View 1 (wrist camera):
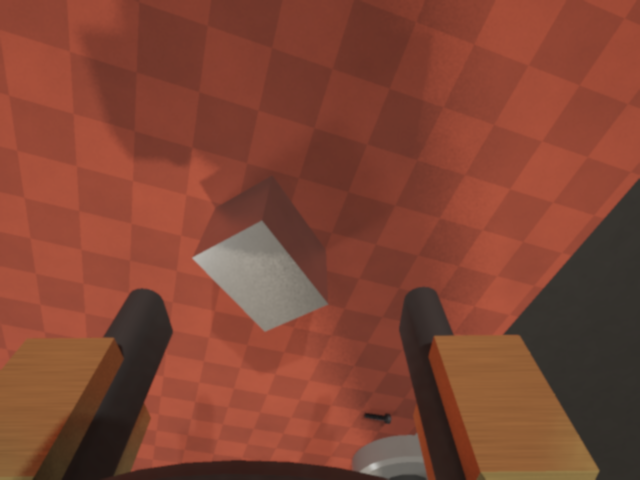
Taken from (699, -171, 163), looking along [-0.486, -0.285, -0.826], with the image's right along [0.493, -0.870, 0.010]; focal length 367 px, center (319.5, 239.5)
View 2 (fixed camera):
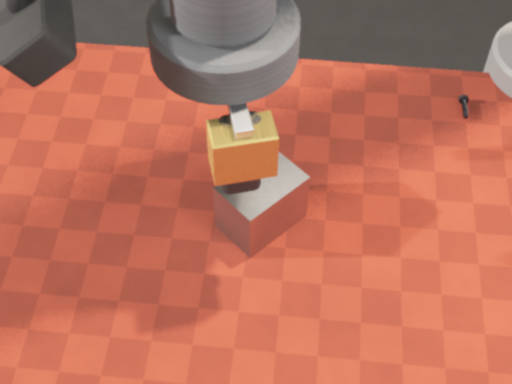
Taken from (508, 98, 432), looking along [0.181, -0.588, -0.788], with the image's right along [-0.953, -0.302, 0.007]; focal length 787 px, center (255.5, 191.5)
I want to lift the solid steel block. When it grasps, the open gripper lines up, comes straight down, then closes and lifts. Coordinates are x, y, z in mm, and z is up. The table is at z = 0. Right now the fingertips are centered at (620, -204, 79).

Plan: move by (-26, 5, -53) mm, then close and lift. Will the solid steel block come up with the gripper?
Yes
